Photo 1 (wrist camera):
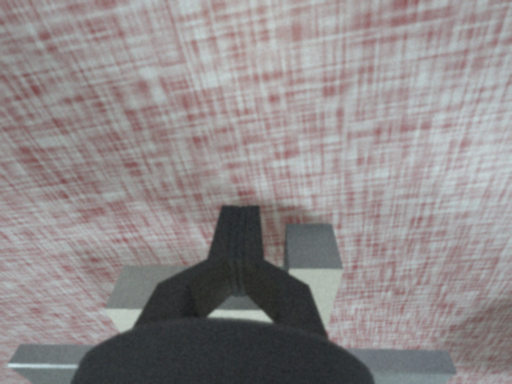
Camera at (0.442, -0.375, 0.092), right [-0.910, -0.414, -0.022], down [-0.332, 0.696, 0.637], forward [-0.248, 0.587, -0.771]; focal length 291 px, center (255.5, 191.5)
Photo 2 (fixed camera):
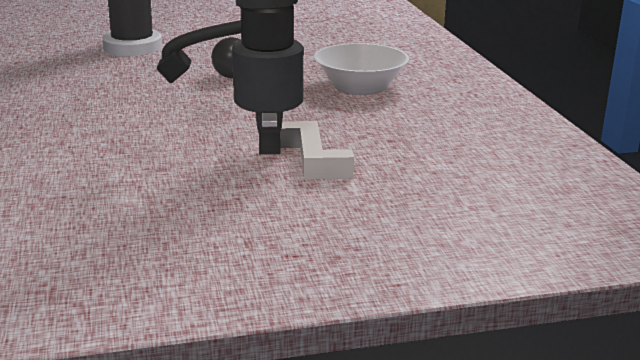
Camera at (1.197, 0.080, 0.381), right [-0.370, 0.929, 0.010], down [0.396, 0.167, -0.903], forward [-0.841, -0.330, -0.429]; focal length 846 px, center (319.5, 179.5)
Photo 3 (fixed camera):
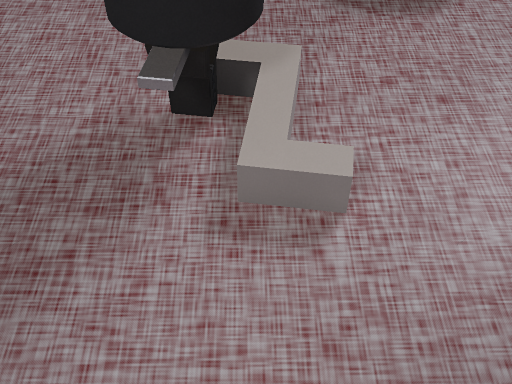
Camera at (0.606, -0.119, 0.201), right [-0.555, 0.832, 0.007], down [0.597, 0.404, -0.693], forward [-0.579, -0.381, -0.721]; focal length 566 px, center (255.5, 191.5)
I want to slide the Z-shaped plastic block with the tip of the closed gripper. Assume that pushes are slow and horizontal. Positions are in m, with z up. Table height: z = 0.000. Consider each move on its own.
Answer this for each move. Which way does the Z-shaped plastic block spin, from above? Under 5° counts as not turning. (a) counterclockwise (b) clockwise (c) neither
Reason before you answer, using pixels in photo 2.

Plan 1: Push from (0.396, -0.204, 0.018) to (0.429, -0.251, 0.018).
Center of mass: (311, 148)
Path: (346, 147) to (294, 151)
Looking along the push, its line passes 0.016 m left of the center of mass.
Pushing on the left turns it clockwise.
Answer: b

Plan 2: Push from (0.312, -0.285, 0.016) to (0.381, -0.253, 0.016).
Center of mass: (311, 148)
Path: (307, 112) to (310, 136)
Looking along the push, its line passes 0.001 m left of the center of mass.
That leaves almost no lever to turn it.
Answer: c

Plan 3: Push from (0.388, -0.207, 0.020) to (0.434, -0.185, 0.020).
Center of mass: (311, 148)
Path: (346, 142) to (350, 160)
Looking along the push, its line passes 0.038 m left of the center of mass.
Pushing on the left turns it clockwise.
Answer: b
